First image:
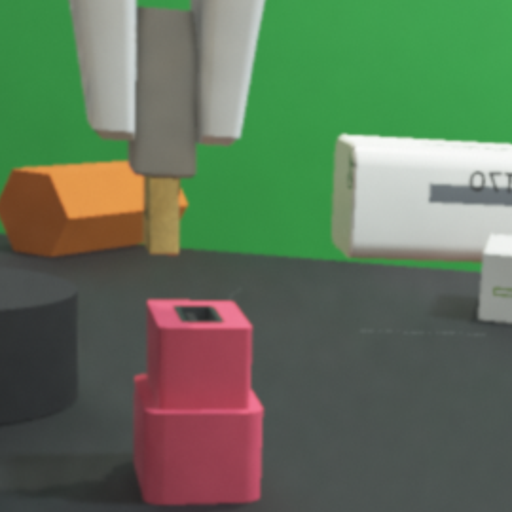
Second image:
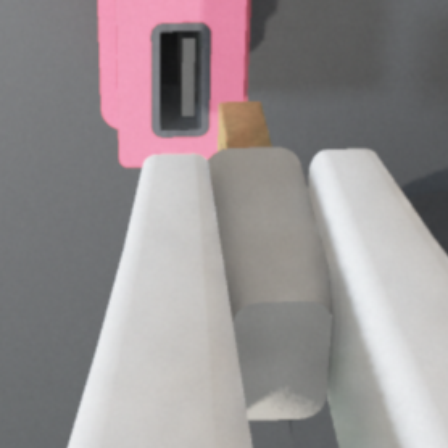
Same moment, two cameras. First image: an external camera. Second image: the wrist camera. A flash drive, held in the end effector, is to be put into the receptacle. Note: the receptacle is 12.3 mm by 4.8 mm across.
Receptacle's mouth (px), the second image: (180,81)
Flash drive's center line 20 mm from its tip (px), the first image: (161,120)
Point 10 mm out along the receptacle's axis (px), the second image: (186,122)
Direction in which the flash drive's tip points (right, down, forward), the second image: [-0.03, -0.53, 0.85]
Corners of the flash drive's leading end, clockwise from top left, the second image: (218,101), (261,99), (257,198), (216,199)
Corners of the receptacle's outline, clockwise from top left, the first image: (178,306), (208,306), (218,321), (187,321)
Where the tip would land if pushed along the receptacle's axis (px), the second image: (230,109)
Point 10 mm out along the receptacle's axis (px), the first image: (199,251)
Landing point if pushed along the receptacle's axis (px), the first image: (159,308)
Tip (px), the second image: (238,150)

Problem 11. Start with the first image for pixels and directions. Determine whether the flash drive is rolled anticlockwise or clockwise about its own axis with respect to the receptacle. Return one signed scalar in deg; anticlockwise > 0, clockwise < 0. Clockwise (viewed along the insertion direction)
0

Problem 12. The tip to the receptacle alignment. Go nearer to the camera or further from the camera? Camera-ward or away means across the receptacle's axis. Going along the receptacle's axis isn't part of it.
Nearer

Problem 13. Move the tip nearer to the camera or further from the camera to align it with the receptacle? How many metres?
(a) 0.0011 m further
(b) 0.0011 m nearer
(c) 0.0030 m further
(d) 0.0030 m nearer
d
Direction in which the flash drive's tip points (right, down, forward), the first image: [-0.08, 0.96, 0.27]
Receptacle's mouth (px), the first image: (198,313)
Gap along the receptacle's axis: 0.0097 m
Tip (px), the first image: (160,248)

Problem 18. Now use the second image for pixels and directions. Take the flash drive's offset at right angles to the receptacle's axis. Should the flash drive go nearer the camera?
Yes
